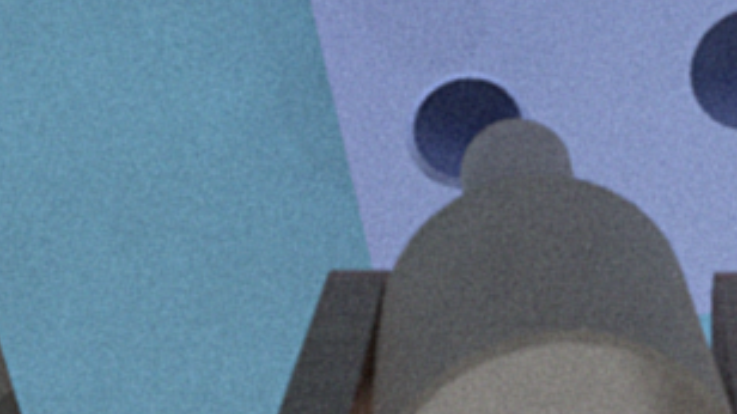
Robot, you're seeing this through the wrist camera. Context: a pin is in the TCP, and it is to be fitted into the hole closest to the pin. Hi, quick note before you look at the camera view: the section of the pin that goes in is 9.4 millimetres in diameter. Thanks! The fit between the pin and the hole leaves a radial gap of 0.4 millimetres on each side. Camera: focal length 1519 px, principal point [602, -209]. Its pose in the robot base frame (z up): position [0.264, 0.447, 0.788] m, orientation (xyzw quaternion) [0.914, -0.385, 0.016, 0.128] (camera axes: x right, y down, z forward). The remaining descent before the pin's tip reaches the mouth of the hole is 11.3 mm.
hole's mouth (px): [468, 131]
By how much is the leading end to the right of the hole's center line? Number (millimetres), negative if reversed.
3.8
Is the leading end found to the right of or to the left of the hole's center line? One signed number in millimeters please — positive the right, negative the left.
3.8
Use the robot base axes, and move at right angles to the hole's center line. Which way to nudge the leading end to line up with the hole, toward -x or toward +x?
-x
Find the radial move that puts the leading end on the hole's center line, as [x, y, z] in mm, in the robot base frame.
[-3.8, 1.3, 0.0]
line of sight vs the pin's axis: 23 degrees
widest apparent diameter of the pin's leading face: 93 px
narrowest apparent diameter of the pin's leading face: 87 px
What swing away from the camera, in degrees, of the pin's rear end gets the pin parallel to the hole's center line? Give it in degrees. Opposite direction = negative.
4
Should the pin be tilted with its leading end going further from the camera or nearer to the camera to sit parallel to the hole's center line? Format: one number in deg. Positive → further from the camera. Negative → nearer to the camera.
-4
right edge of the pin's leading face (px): [562, 161]
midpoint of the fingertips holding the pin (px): [552, 305]
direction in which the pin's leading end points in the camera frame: [-0.11, -0.15, 0.98]
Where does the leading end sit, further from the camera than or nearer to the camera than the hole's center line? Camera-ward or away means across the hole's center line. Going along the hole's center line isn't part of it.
nearer
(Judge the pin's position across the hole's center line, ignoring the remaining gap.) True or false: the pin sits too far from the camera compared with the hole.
False
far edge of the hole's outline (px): [474, 181]
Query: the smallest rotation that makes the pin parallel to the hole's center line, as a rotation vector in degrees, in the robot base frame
[4, -2, 0]
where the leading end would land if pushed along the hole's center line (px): [507, 112]
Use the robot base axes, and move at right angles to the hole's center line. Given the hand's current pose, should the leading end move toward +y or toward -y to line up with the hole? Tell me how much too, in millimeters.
1.3 mm +y
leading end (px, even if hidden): [516, 168]
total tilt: 4 degrees
